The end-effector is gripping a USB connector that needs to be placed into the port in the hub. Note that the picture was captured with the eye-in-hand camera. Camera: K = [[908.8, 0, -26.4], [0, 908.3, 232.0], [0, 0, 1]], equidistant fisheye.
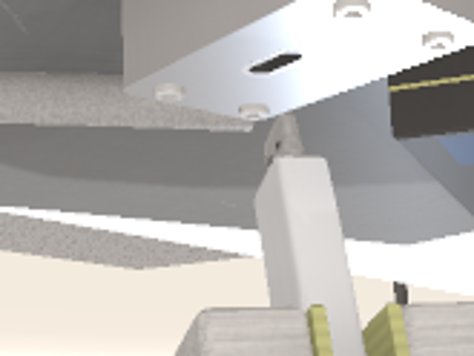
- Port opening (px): (275, 63)
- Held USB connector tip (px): (278, 131)
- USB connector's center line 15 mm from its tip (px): (299, 236)
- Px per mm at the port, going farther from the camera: 2.7
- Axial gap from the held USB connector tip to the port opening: 9.2 mm
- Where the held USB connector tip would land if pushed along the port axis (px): (275, 63)
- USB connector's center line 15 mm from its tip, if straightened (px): (282, 249)
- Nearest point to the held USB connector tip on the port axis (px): (278, 131)
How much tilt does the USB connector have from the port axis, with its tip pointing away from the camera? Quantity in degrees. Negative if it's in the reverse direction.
17.7
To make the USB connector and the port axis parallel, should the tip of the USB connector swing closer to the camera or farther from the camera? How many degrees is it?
17.7° closer
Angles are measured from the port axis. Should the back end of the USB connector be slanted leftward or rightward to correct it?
It should be slanted leftward.
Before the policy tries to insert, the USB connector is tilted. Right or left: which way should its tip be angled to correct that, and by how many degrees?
Right, 8.3 degrees
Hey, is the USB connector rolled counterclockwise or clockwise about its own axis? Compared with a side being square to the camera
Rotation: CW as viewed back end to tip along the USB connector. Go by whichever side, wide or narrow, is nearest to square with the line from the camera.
Clockwise
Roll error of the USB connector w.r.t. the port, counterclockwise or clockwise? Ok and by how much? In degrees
23.2° counterclockwise
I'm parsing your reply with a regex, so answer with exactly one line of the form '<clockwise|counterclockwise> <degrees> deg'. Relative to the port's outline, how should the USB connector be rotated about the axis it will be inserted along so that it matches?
clockwise 23.2 deg
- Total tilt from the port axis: 19.5°
